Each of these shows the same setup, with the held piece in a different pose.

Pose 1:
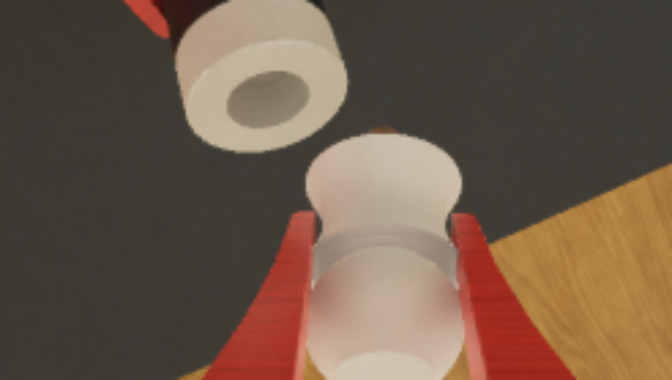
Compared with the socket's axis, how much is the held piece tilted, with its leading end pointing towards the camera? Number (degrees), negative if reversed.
-7
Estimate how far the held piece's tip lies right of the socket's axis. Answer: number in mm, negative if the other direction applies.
14.9
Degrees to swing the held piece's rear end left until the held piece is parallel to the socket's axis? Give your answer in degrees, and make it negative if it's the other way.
-14

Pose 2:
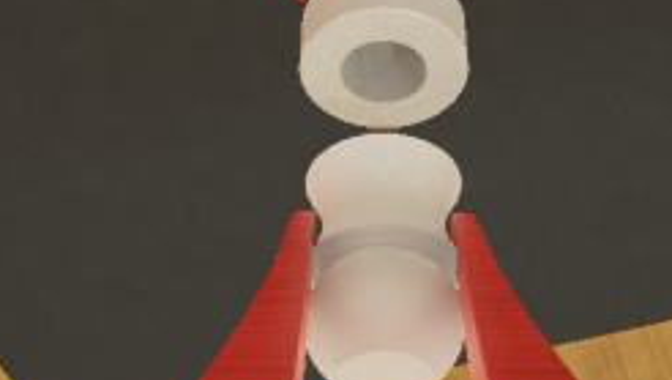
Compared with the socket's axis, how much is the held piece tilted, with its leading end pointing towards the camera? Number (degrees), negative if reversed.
0
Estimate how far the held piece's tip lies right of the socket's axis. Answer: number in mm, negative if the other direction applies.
-0.1
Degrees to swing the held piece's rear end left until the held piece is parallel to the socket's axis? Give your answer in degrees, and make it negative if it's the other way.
0

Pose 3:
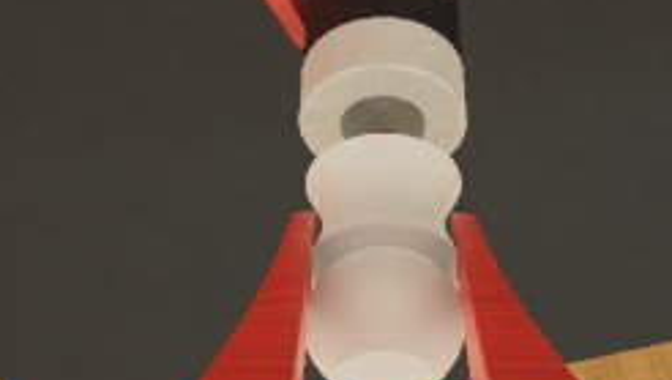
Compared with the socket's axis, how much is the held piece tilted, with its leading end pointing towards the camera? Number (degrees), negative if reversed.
0
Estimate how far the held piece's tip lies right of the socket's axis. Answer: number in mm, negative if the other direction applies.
0.0
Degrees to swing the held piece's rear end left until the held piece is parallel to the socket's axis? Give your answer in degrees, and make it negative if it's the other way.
0

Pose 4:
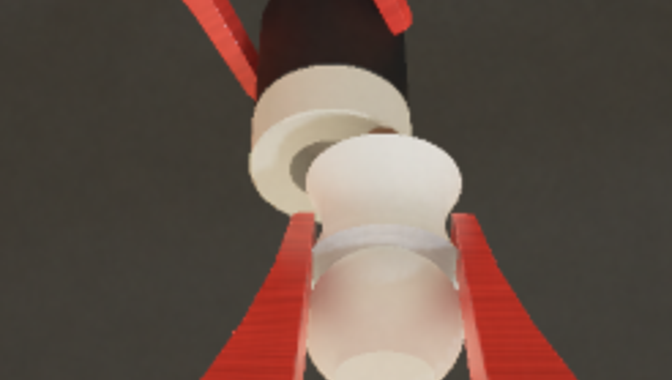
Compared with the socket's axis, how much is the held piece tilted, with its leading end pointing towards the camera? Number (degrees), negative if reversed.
4
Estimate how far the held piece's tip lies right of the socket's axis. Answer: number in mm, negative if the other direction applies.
8.0
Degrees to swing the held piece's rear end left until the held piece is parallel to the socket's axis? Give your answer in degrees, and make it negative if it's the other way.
-1

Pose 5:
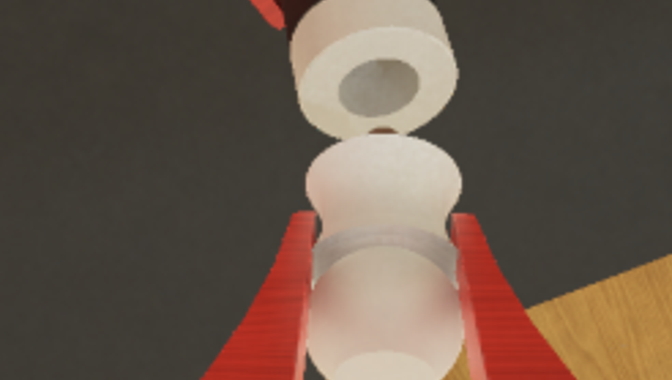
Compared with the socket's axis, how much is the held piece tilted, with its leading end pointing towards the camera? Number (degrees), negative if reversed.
-2
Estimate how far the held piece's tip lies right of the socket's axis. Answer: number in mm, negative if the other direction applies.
-1.2
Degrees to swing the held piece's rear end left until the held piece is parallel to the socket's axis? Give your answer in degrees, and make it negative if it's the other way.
-10

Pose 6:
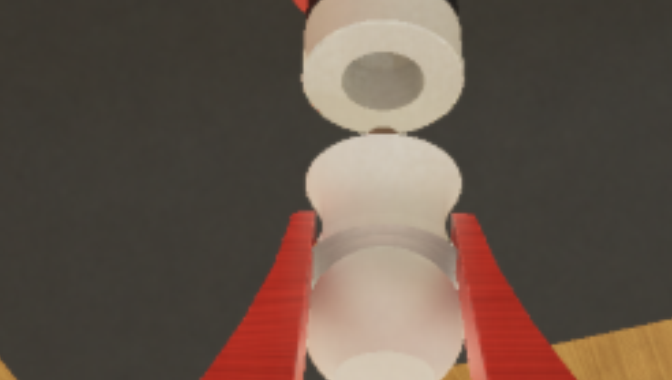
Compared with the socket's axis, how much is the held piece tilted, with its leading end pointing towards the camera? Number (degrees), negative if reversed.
0
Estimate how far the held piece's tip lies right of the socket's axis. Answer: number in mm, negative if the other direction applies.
0.0
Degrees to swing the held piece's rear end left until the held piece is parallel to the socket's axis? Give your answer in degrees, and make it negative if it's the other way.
0

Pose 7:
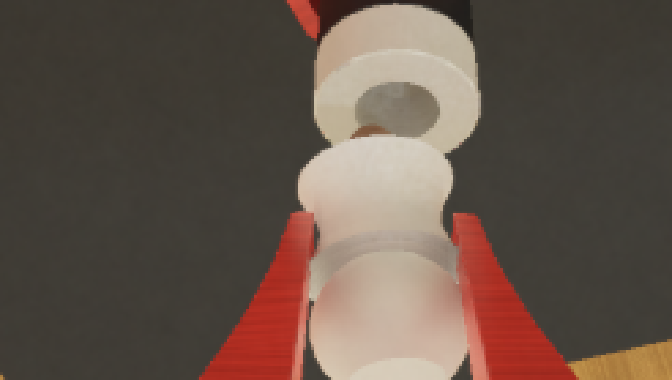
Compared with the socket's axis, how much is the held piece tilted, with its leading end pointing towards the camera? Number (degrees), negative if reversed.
3
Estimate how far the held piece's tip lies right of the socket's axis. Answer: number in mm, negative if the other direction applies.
-4.1
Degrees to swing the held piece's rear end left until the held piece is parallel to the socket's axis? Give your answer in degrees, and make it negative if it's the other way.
5

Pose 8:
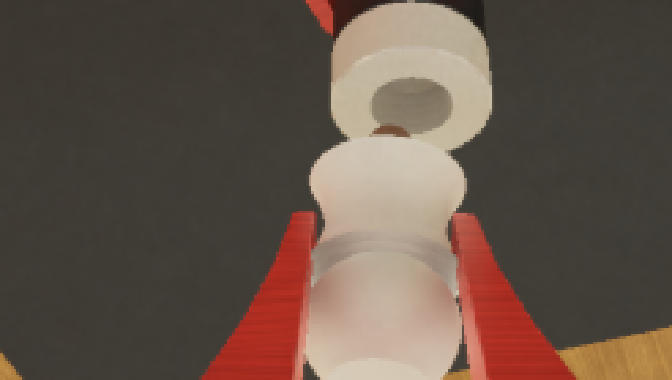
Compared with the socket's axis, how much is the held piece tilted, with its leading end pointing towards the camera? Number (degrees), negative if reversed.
2
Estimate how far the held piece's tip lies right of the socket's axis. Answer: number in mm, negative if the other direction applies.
-3.3
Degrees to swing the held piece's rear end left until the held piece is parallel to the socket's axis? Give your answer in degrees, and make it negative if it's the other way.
-3
